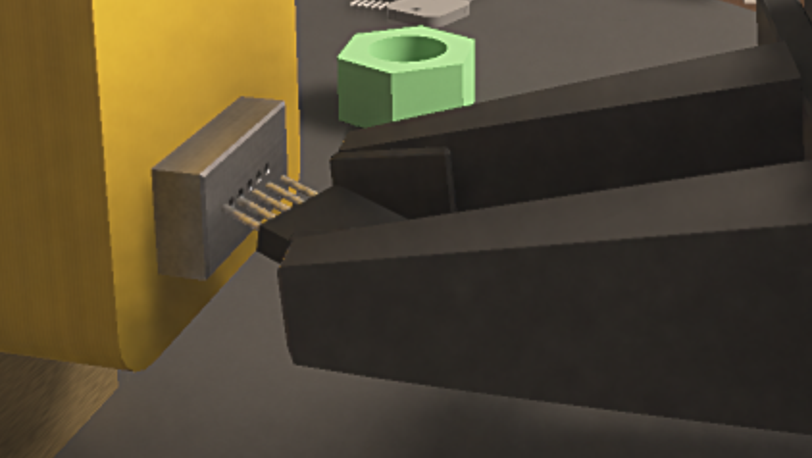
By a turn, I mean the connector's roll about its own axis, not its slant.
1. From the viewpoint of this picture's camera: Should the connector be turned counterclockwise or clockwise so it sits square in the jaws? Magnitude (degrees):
Clockwise, 4°
